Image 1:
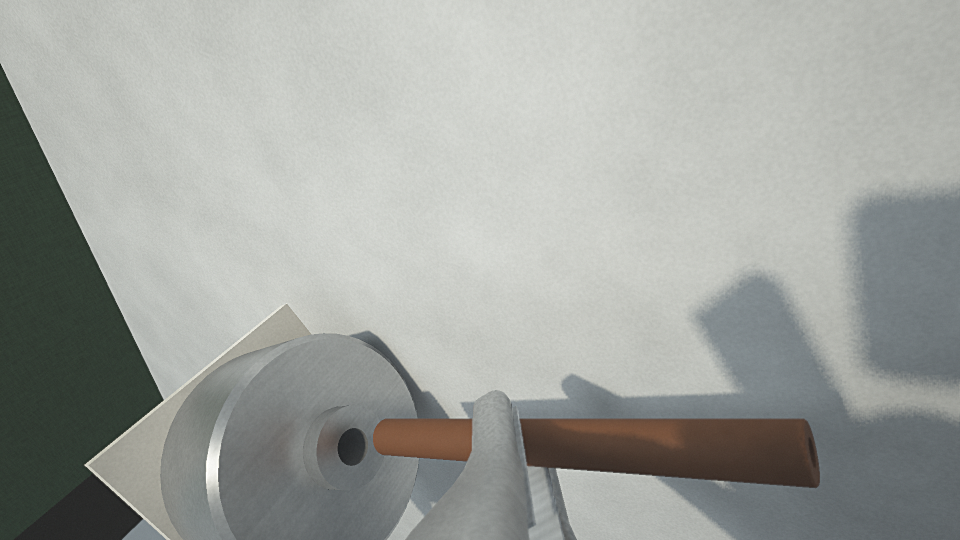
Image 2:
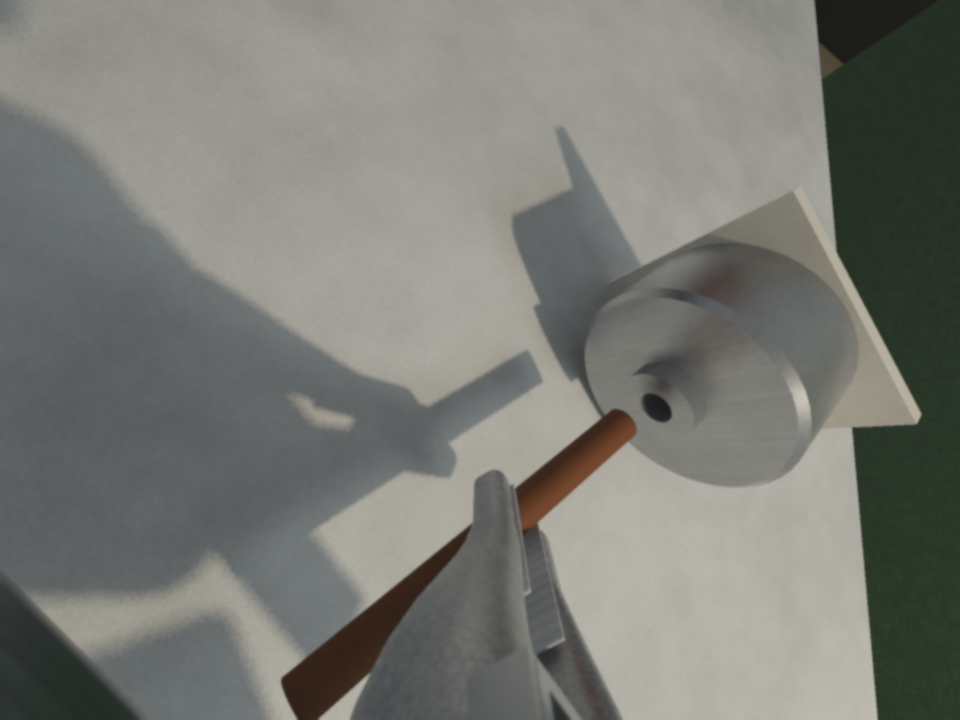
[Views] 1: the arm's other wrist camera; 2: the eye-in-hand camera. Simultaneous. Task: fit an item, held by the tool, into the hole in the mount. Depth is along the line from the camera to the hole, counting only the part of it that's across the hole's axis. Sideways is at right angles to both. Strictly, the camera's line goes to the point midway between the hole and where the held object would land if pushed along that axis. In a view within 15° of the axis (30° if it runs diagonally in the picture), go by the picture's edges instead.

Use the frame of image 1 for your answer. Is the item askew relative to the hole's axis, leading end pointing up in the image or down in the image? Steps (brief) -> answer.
Leading end at (387, 436)
50 mm back along its center line: (548, 442)
If it were straight, that would be at (545, 430)
The difference has a component of 11.9 px down in the image
At about 5.41 px/mm, that's 11.9 / 5.41 = 2.2 mm
Its back end leans asin(2.2 / 50) = 3° that way, so its leading end points up in the image
Answer: up

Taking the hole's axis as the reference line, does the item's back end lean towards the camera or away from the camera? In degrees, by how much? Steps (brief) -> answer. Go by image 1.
Leading end at (387, 436)
50 mm back along its center line: (548, 442)
If it were straight, that would be at (545, 430)
The difference has a component of 3.1 px away from the camera
At about 2.93 px/mm, that's 3.1 / 2.93 = 1.1 mm
Its back end leans asin(1.1 / 50) = 1° that way, so its leading end points towards the camera
Answer: 1° away

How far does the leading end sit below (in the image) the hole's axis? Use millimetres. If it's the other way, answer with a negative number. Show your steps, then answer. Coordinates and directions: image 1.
Leading end at (387, 436), hole at (353, 446)
Gap along the axis ≈ 9.3 mm
Pushed straight in, it lands at (366, 437)
Its miss has a component of 9.0 px up in the image
Scale that way ≈ 3.94 px/mm
Offset = 9.0 / 3.94 = 2.3 mm
Answer: -2.3

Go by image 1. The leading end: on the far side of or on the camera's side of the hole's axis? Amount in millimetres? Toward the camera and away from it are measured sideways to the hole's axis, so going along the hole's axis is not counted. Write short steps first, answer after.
Image 1: leading end at (387, 436), hole at (353, 446)
Image 2: leading end at (622, 423), hole at (655, 407)
Let g be the gap along the axis, d the offset away from image 1's camera, and s the offset downward in image 1
s ≈ -2.3 mm
In image 1 it looks 8.4 mm out along the axis: 0.56 g + 0.83 d + 0.01 s = 8.4
In image 2 it looks -3.2 mm across the axis (down is positive): -0.96 d - 0.27 s = -3.2
Solving: g = 9.1 mm, d = 4.0 mm
Answer: 4.0 mm to the far side
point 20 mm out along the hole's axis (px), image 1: (401, 445)
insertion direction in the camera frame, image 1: [-0.74, 0.24, 0.63]
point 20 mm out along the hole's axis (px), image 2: (612, 449)
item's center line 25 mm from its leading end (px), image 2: (561, 474)
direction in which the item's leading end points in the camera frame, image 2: [0.75, -0.44, 0.49]
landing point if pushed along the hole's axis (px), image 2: (641, 405)

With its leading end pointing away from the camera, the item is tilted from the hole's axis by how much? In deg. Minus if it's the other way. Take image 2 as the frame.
2

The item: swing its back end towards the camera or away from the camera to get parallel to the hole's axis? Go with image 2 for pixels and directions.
away

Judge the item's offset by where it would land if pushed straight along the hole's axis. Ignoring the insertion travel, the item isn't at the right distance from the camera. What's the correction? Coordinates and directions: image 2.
Bring it closer to the camera.

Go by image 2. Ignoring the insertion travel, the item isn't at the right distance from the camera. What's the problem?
It's too far from the camera.
